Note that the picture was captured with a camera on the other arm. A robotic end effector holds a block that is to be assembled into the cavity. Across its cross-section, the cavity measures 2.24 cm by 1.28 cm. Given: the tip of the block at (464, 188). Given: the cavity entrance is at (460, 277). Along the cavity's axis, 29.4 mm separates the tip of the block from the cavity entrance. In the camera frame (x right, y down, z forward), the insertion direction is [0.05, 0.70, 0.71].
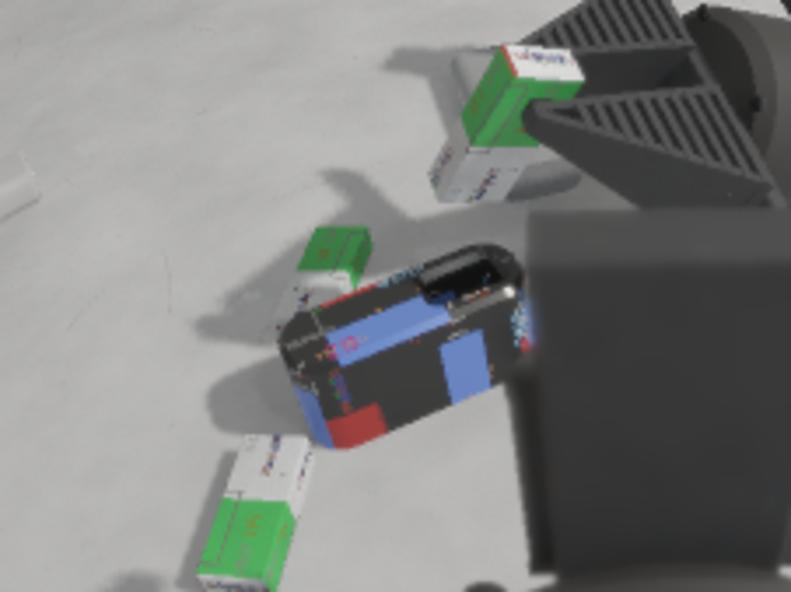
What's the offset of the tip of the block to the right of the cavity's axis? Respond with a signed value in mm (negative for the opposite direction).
5
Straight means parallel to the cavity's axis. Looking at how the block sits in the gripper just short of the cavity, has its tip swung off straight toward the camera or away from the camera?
Its tip has swung 17° away from the camera.
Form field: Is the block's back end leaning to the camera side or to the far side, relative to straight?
The back end leans 17° to the camera side.
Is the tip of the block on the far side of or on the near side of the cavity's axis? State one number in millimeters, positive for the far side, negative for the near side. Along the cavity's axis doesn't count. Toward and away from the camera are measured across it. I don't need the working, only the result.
2
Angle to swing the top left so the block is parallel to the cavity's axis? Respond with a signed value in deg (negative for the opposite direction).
28
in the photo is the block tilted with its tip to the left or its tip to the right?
left
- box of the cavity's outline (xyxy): [417, 252, 504, 303]
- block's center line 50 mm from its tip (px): (543, 61)
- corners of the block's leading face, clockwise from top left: (428, 175), (488, 175), (499, 201), (438, 202)
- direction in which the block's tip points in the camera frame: [-0.47, 0.50, 0.73]
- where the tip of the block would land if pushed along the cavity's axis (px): (477, 270)
